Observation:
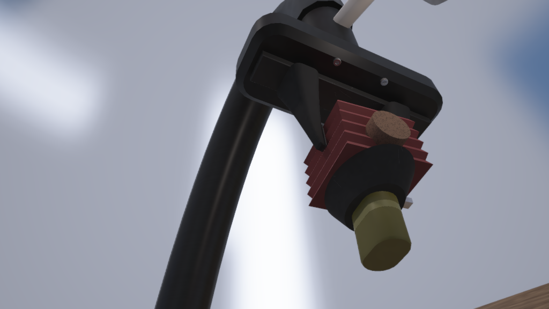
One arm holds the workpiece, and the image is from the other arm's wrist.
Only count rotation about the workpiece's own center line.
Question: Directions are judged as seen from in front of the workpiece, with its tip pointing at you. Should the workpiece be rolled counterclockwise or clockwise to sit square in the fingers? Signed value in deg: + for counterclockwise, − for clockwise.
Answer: -5.8
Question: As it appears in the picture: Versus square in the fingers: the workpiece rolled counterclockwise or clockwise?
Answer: Counterclockwise
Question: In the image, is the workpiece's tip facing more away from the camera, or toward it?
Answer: Toward
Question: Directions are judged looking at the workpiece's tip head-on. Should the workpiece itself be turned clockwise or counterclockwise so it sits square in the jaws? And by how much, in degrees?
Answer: 5.8 deg clockwise
